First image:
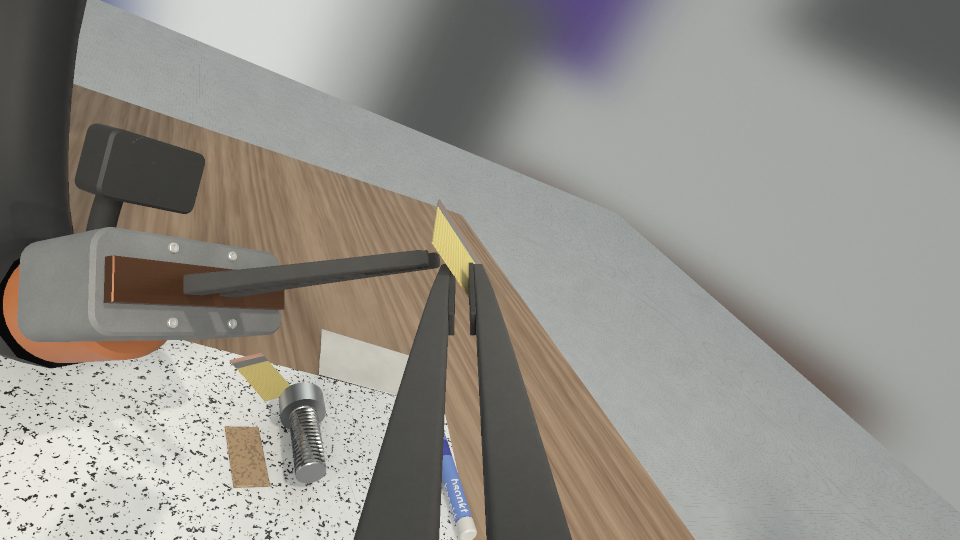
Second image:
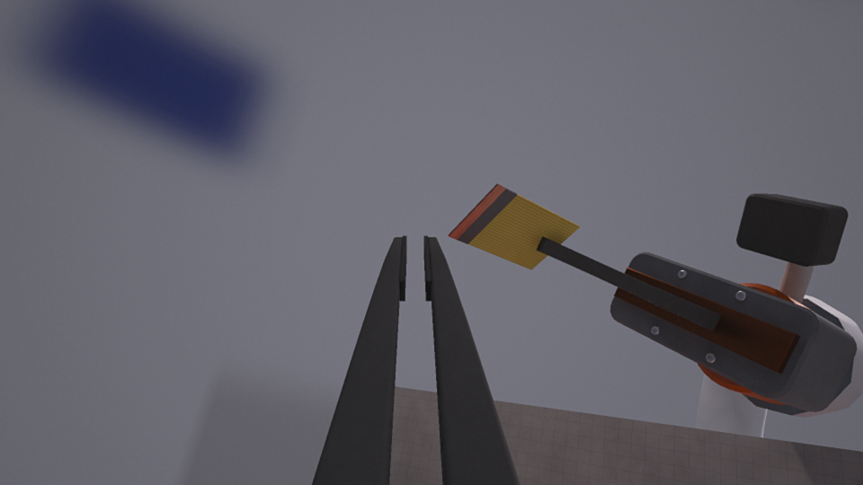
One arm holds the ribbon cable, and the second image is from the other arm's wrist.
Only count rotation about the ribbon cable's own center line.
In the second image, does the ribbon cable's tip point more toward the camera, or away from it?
Toward

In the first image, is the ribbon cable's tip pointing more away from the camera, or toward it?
Away

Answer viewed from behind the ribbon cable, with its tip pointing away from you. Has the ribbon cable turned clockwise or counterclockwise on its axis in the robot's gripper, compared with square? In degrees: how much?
32 degrees counterclockwise
